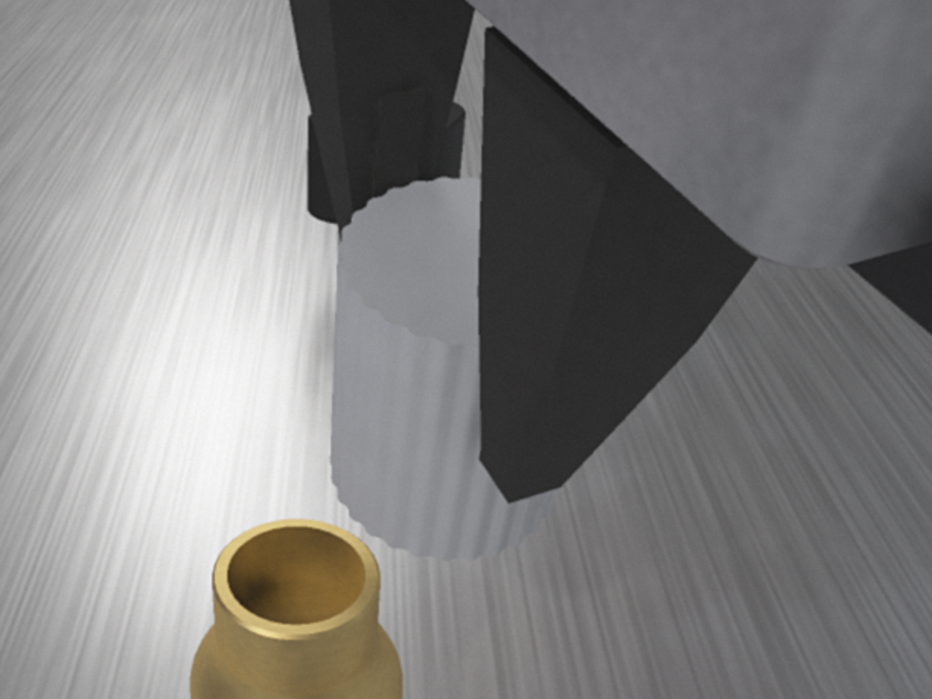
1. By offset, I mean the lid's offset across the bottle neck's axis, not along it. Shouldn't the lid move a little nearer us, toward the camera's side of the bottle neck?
Yes
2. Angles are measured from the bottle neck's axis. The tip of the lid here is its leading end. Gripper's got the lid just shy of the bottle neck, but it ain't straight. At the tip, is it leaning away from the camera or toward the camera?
Away
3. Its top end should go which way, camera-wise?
Away from the camera.
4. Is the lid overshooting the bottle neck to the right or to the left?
right
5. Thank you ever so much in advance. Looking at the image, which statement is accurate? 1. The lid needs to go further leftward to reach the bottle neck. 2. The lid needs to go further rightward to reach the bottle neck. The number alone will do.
1
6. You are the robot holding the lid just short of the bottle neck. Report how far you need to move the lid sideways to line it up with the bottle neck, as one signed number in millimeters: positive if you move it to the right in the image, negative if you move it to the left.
-16 mm
